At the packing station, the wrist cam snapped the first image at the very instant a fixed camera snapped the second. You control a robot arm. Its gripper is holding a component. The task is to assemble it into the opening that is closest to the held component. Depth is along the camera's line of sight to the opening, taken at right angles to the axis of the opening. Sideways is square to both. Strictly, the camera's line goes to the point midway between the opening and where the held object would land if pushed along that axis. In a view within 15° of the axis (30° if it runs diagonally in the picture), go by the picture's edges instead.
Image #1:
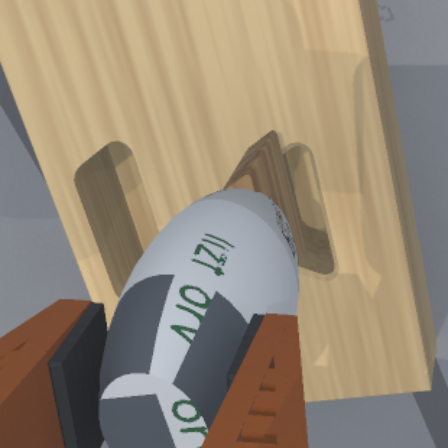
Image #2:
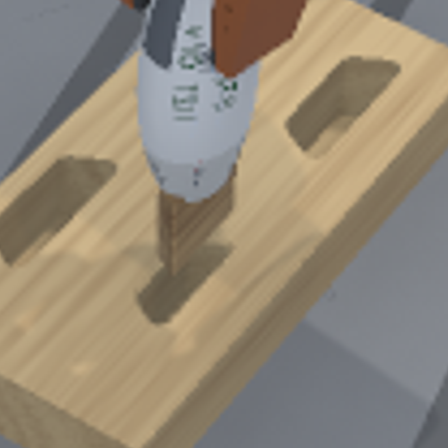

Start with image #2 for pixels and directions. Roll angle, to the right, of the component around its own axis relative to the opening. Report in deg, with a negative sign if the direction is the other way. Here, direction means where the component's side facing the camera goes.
0
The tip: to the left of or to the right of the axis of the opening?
right
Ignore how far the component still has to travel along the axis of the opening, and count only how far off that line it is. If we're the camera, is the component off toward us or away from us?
away from us
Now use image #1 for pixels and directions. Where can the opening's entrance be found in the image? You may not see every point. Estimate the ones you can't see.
(297, 216)
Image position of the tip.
(275, 192)
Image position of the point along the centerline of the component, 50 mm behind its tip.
(209, 324)
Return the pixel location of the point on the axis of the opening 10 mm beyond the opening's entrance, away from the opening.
(288, 237)
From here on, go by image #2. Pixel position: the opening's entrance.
(179, 275)
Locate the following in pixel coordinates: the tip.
(191, 236)
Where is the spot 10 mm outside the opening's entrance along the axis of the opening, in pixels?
(180, 244)
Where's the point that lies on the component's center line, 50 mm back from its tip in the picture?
(198, 68)
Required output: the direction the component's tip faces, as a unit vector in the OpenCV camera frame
[-0.06, 0.67, 0.74]
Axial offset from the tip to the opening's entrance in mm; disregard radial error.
4.6 mm
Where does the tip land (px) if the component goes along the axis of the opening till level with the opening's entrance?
(190, 251)
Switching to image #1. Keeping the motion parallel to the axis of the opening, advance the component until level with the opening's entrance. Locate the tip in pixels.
(280, 183)
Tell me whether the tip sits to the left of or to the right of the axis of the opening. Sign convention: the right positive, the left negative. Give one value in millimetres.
-5.6
